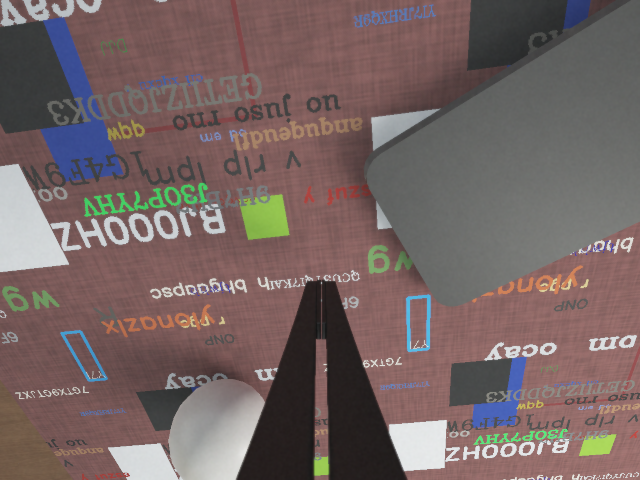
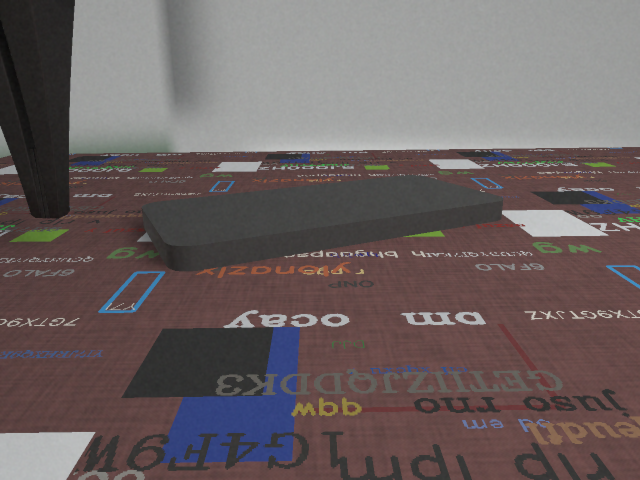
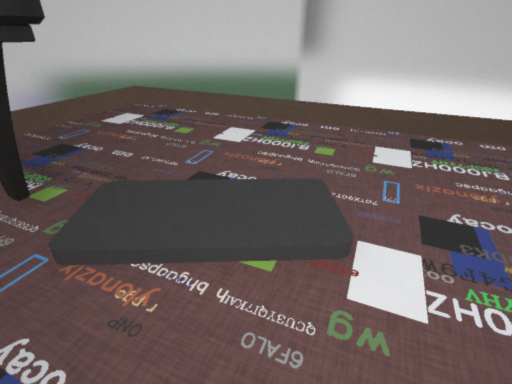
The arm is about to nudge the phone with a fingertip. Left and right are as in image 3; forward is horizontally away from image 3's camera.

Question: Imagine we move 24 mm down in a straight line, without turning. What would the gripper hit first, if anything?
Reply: The table
